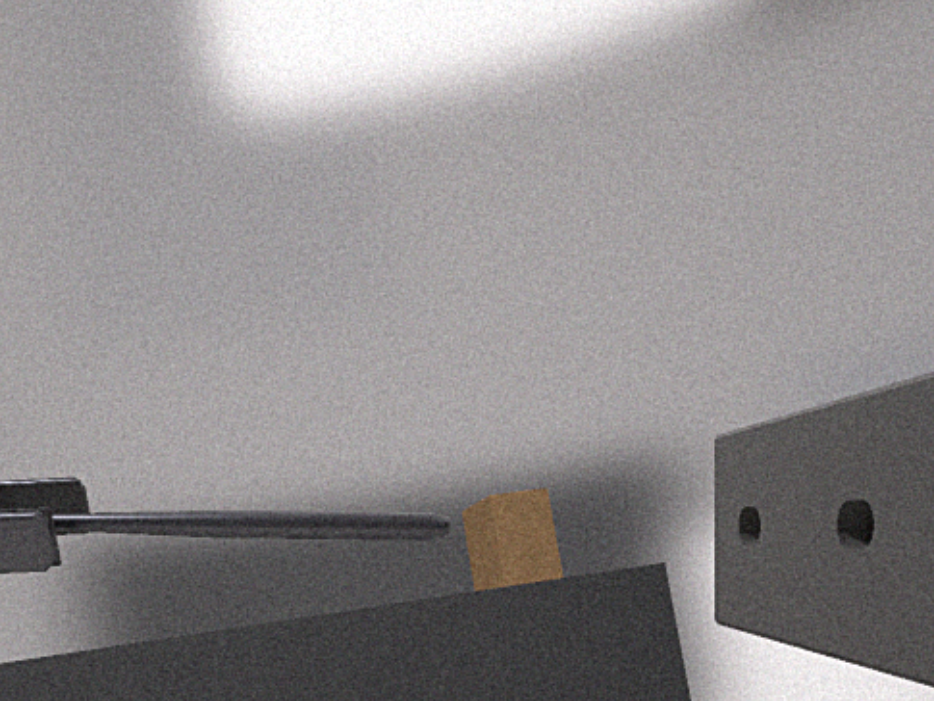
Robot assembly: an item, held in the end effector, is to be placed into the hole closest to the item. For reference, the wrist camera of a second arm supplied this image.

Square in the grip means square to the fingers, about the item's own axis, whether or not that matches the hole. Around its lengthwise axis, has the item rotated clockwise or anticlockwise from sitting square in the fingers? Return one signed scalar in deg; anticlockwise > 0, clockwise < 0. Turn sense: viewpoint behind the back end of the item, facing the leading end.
12

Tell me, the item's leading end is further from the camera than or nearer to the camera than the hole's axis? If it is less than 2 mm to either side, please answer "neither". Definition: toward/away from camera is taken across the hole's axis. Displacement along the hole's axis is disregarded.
Further

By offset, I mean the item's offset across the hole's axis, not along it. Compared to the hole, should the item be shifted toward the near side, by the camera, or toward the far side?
Toward the near side, 10.7 mm.

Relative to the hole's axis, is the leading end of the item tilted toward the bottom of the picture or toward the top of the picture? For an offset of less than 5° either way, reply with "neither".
neither

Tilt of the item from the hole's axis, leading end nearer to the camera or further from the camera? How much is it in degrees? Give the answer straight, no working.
4° nearer

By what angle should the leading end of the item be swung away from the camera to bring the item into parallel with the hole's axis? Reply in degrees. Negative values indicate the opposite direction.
4

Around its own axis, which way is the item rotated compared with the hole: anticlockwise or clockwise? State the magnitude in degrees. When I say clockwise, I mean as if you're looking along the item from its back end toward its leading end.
8° clockwise
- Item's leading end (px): (449, 526)
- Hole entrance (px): (749, 525)
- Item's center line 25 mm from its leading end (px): (322, 525)
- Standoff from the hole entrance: 54.2 mm
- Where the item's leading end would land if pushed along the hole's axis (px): (727, 526)
